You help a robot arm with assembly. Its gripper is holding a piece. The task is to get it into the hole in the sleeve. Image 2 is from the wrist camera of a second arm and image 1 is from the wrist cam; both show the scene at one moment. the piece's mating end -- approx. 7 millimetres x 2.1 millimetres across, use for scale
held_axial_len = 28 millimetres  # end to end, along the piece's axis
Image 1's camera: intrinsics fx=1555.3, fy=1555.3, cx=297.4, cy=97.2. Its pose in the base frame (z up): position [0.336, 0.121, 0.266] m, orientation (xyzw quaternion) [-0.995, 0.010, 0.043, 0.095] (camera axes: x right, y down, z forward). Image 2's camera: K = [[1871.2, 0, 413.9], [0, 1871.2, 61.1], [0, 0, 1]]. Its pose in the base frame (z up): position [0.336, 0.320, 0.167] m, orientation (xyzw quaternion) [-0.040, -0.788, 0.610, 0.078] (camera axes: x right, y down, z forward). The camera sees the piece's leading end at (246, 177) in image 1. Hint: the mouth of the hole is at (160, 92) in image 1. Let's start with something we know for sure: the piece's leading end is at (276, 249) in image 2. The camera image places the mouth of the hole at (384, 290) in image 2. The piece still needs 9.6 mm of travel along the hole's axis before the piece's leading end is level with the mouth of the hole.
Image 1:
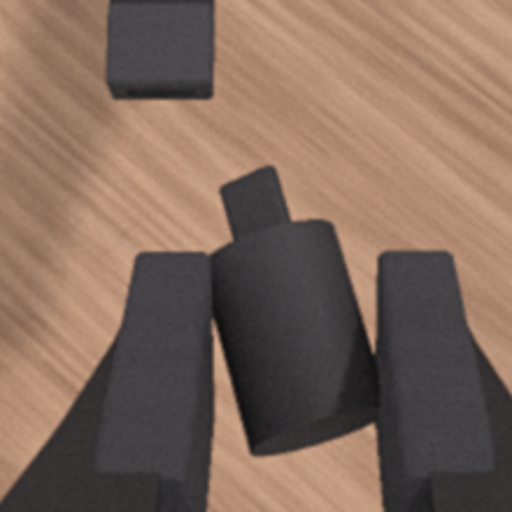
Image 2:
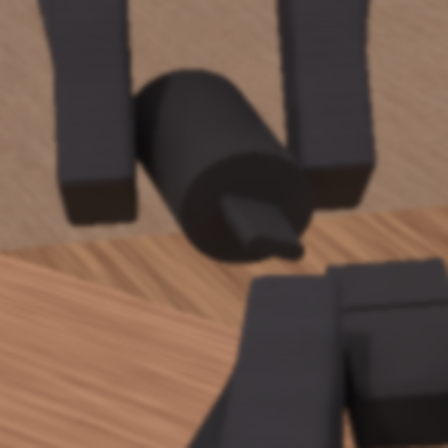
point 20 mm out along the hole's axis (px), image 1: (156, 274)
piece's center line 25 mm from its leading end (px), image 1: (311, 400)
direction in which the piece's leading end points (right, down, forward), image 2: [0.41, 0.42, -0.81]
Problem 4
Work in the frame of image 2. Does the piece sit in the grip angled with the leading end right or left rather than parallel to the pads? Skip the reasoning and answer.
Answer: right
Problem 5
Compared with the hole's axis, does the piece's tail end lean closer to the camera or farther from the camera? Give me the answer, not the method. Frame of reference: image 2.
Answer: closer
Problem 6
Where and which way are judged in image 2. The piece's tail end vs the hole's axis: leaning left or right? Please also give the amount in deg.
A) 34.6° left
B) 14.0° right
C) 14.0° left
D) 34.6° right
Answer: C
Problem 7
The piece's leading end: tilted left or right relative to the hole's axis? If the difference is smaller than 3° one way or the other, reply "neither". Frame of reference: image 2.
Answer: right
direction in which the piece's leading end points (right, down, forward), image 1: [-0.27, -0.89, 0.37]
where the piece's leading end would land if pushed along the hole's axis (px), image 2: (285, 292)
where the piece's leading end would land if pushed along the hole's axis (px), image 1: (247, 91)
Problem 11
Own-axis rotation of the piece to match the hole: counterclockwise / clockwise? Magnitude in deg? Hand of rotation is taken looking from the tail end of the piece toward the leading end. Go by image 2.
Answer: clockwise, 26.3°
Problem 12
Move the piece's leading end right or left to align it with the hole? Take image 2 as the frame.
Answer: right
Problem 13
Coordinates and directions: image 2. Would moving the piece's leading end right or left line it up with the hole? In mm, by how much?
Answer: right, 9 mm
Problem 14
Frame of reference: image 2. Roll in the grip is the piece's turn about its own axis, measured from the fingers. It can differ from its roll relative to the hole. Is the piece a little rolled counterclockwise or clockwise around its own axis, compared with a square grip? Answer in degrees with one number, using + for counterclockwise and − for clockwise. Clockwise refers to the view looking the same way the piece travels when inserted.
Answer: 27.3
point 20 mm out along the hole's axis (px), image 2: (358, 204)
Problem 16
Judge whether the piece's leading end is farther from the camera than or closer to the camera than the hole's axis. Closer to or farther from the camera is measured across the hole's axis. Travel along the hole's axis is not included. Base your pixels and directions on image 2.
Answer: closer
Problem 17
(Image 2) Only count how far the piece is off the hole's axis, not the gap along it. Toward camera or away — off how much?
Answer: 2 mm toward the camera.
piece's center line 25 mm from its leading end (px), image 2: (197, 135)
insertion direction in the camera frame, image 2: [0.15, 0.34, -0.93]
